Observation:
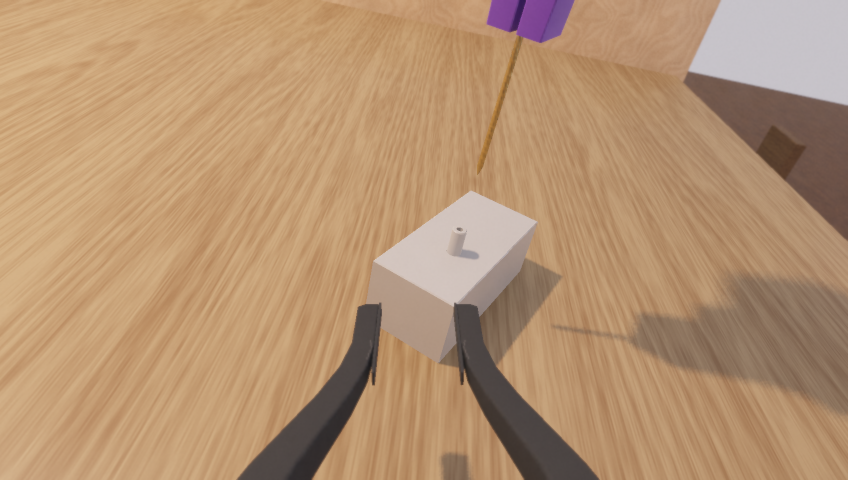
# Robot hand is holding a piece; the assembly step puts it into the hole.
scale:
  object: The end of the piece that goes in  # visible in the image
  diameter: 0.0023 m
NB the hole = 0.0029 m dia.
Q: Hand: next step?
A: Move the piece 1.0 mm left and 1.1 mm away from the camera. Then guide it straight in.
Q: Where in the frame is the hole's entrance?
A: (460, 229)
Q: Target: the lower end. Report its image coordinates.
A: (477, 174)
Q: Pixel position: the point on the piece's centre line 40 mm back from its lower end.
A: (508, 73)
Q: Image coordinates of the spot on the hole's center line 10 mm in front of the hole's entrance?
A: (465, 209)
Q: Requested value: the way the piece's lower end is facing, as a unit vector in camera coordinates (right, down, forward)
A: [-0.21, 0.81, 0.55]
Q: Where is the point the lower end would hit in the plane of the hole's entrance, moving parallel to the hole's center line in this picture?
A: (461, 231)
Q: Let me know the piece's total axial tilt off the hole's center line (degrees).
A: 2 degrees
